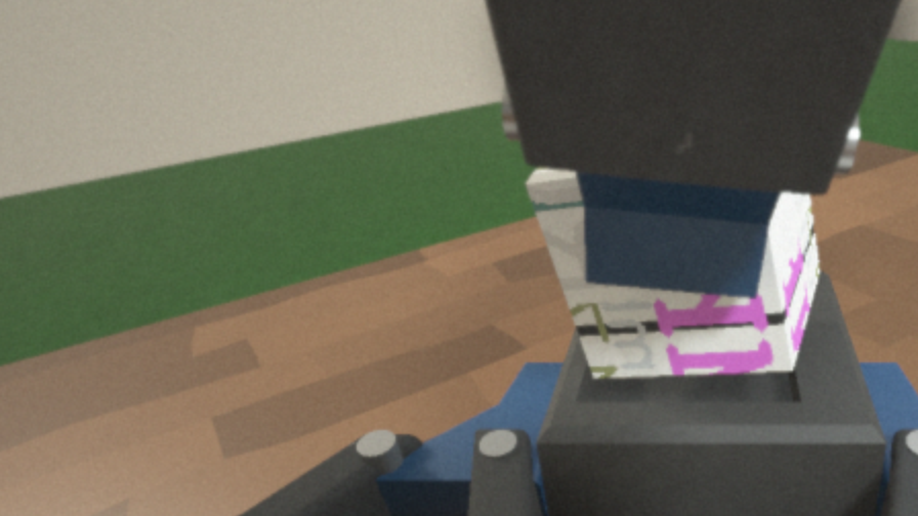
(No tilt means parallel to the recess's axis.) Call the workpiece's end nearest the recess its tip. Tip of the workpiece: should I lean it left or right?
Left.
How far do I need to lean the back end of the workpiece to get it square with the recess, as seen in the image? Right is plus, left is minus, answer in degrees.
11.7°
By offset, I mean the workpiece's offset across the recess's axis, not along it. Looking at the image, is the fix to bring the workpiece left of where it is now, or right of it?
The fix is to bring it left.
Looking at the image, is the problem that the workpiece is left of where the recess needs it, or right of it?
It's right of it.
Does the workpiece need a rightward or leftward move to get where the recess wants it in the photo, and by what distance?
Leftward, 3.5 mm
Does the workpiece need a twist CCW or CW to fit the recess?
It needs a 14.4° twist CCW.
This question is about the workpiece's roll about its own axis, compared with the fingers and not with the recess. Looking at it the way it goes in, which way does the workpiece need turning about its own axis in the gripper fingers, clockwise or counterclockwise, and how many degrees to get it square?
14.4° counterclockwise
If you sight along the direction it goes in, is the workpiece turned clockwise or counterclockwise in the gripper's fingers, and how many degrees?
Clockwise, 14.4 degrees
